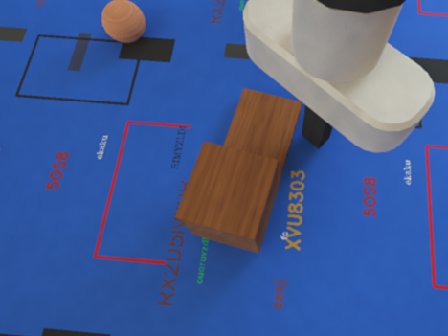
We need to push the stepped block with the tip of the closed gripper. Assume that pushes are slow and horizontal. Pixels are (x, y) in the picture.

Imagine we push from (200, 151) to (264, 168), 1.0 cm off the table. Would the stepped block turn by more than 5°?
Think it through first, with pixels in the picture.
In the picture, it goes mostly right.
The center of mass is at (240, 185). Projected to the push's height, it's at (242, 192).
The push's line passes above the center of mass.
Pushing right, above the center of mass, turns it clockwise.
Answer: Yes.
